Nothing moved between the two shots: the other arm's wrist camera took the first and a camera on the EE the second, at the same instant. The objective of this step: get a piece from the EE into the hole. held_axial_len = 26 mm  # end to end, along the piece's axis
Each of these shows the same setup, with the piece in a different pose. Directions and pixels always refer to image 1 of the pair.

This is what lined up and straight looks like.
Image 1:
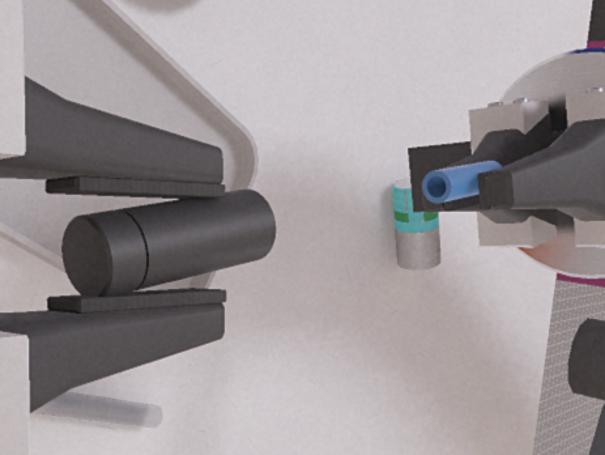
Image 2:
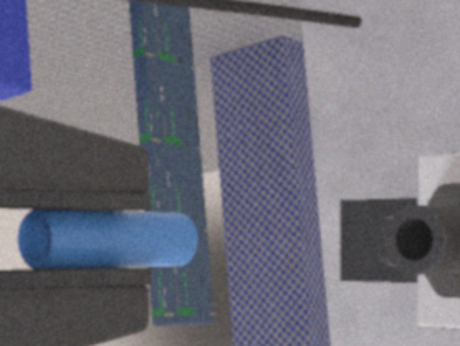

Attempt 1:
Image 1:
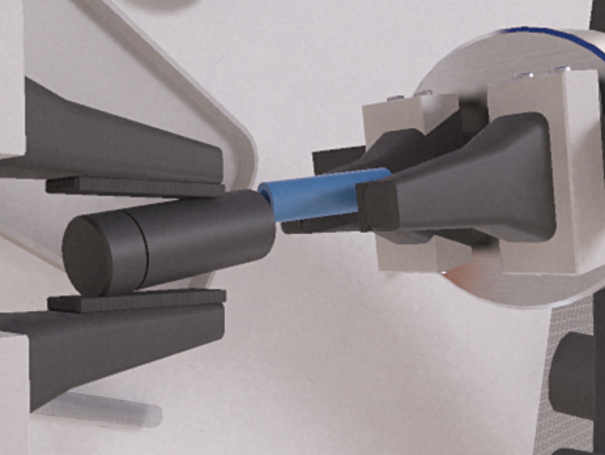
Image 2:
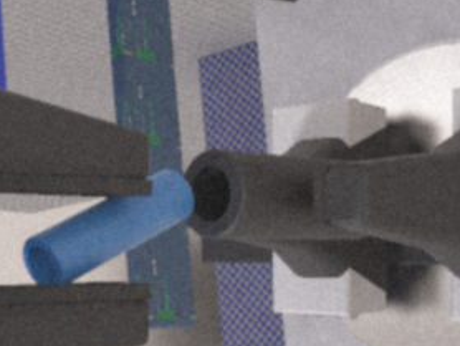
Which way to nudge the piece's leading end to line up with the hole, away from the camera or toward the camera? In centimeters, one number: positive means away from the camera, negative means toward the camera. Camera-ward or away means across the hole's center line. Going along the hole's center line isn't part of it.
0.0
